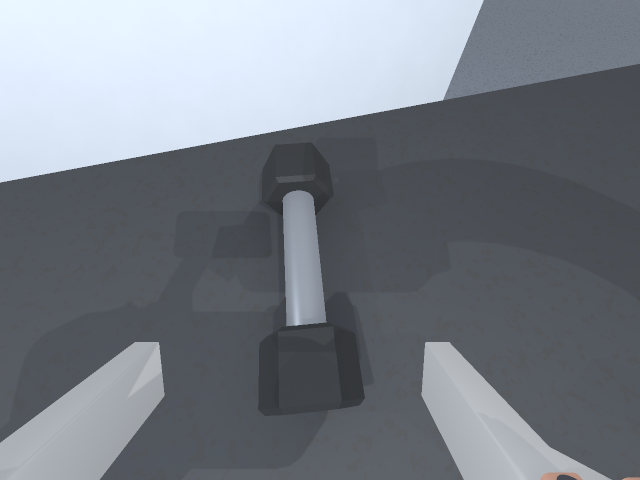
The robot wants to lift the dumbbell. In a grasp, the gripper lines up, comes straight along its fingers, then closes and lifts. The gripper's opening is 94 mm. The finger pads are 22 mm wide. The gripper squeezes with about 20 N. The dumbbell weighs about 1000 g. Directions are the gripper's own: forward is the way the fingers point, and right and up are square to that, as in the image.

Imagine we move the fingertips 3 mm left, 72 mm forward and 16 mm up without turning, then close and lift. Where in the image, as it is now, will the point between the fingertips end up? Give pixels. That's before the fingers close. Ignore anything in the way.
[298, 271]

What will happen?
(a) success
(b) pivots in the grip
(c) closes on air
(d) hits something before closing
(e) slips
e

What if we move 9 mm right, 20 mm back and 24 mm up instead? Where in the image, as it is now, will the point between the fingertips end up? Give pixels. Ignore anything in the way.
[317, 337]

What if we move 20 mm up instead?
[291, 316]

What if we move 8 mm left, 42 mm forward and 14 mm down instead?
[286, 342]

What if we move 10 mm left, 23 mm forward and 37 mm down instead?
[276, 411]
